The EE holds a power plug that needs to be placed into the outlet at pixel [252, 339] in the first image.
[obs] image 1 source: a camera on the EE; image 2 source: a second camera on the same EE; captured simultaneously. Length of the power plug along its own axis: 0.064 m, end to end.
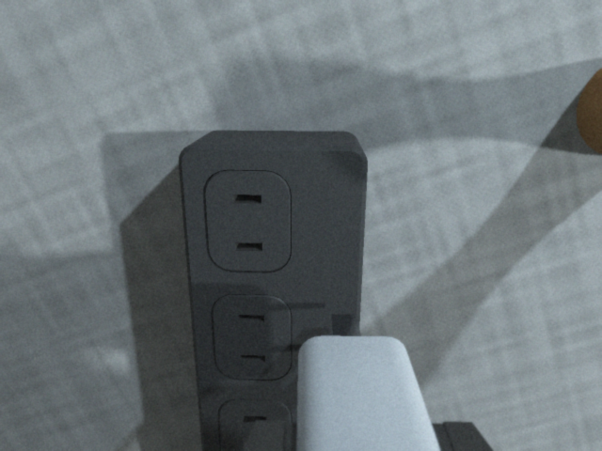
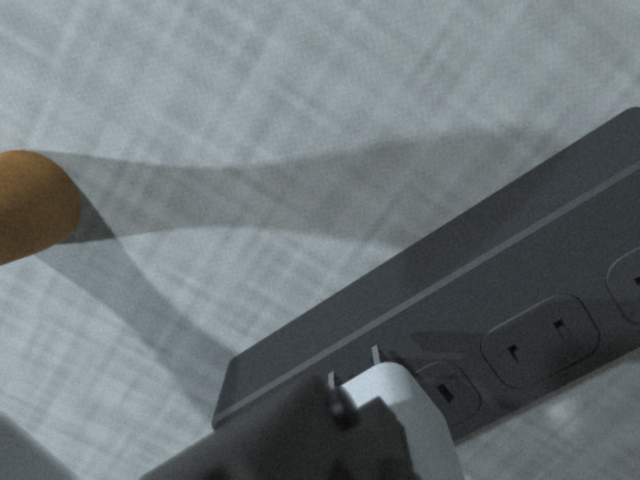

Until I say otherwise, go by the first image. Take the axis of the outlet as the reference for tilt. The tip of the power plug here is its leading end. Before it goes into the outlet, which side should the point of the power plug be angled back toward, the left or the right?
It should be angled back toward the right.

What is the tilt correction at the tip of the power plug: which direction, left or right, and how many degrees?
Right, 2°

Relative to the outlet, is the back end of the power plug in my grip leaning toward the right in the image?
Yes

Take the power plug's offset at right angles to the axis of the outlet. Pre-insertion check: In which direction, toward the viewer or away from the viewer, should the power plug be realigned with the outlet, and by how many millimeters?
Away from the viewer, 6.7 mm

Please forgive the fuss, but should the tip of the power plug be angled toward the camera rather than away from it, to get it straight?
No

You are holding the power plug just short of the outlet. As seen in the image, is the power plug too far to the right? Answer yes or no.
Yes

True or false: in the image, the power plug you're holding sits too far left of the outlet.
False

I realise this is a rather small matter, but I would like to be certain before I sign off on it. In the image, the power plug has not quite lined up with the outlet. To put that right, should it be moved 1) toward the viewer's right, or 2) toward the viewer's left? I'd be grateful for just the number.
2
